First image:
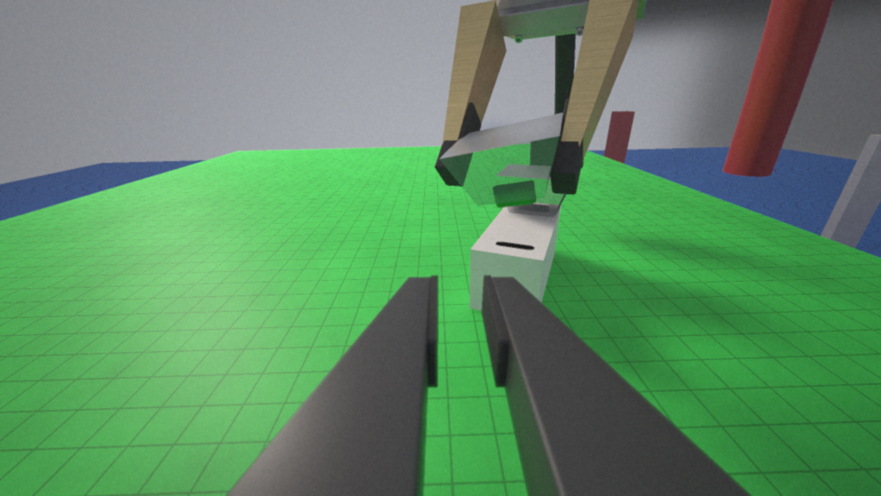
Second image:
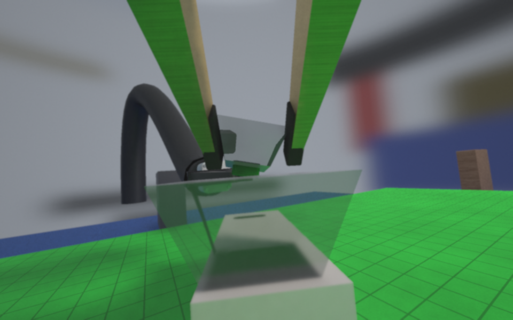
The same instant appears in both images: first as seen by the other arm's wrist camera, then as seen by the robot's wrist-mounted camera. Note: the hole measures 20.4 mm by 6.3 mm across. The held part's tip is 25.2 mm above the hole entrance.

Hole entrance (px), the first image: (514, 245)
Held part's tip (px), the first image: (516, 204)
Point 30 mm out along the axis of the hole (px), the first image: (519, 188)
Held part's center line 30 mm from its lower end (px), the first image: (504, 139)
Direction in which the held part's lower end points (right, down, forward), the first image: [0.27, 0.85, 0.45]
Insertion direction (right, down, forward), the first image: [0.02, 0.91, 0.42]
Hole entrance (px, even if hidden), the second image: (249, 216)
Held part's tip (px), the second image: (245, 176)
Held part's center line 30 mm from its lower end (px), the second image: (250, 134)
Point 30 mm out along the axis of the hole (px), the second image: (246, 168)
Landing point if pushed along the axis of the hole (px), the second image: (247, 213)
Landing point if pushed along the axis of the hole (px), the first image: (512, 253)
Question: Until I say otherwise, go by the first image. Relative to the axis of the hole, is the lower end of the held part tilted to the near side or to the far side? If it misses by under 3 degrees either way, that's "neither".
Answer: Far side
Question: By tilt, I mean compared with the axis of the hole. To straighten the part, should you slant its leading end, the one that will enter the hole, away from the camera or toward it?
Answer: toward
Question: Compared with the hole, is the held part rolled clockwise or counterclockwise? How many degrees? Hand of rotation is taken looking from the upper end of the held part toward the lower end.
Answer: Counterclockwise, 3 degrees
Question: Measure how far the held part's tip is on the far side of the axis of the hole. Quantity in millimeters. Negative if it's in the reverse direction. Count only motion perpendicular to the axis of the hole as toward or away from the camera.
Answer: -9.2
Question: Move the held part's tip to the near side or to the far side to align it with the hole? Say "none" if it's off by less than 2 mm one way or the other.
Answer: Far side
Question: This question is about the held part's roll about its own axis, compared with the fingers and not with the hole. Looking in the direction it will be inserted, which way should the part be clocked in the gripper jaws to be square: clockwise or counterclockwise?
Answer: Clockwise
